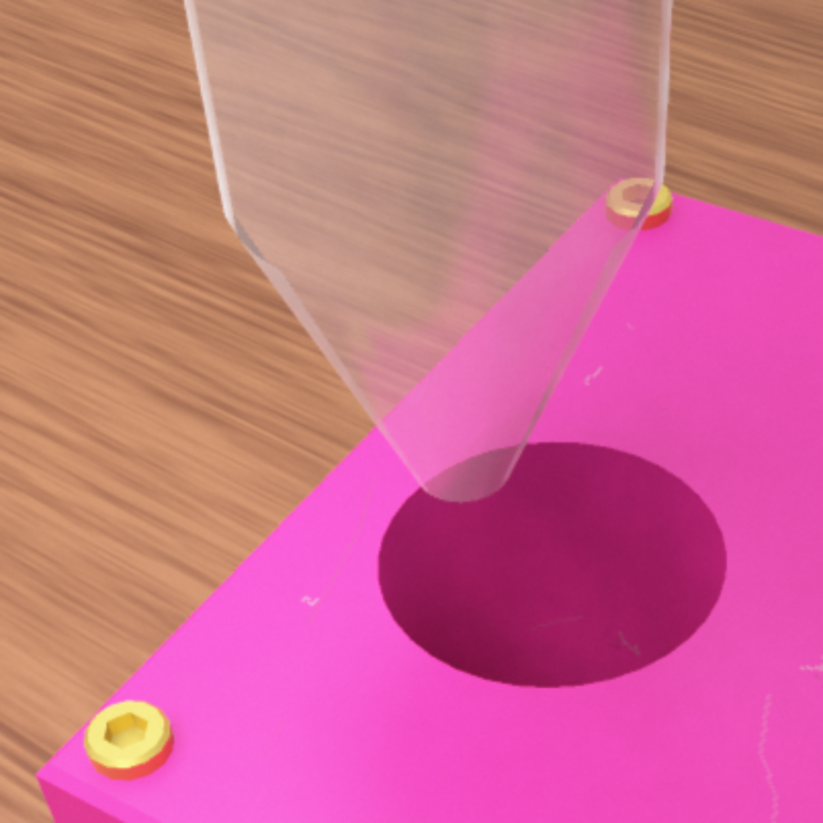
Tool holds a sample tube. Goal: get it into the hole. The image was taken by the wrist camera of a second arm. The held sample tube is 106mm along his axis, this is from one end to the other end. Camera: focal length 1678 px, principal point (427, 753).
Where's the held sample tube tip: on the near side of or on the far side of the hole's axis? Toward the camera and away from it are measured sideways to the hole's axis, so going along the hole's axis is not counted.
near side
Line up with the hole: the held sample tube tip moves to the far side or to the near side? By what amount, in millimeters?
far side, 4 mm
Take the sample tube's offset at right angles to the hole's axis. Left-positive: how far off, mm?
7 mm
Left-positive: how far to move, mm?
-7 mm
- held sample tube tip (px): (463, 470)
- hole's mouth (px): (550, 556)
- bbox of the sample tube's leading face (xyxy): [416, 439, 509, 501]
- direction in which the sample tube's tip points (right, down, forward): [0.07, 0.63, 0.77]
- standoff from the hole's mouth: 13 mm
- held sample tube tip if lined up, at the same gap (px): (548, 433)
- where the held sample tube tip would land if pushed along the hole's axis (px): (471, 592)
